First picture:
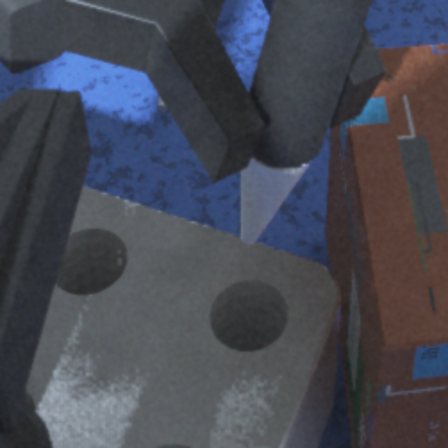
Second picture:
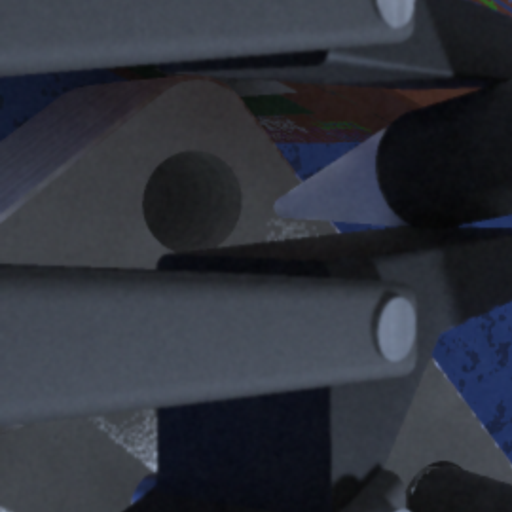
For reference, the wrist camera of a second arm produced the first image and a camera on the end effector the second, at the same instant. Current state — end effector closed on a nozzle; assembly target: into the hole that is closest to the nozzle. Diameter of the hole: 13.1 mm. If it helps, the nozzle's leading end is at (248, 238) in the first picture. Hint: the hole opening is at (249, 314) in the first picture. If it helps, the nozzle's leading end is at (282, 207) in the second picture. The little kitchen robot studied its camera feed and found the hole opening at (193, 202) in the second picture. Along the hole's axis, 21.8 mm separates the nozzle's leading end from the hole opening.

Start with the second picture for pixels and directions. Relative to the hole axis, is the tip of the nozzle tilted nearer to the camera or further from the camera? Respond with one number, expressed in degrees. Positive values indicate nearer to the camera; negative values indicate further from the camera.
4
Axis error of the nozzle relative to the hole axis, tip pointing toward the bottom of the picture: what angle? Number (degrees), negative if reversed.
11
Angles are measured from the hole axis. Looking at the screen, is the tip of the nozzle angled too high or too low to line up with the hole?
Too low
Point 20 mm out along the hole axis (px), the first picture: (247, 244)
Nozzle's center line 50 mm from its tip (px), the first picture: (320, 10)
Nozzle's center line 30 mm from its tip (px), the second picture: (460, 161)
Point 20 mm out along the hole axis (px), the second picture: (272, 207)
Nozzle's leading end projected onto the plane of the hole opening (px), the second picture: (195, 201)
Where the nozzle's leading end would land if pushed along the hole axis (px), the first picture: (250, 316)
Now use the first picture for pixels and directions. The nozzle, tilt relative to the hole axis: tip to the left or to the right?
Left
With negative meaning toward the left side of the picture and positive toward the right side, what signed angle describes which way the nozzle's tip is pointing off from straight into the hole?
-11°
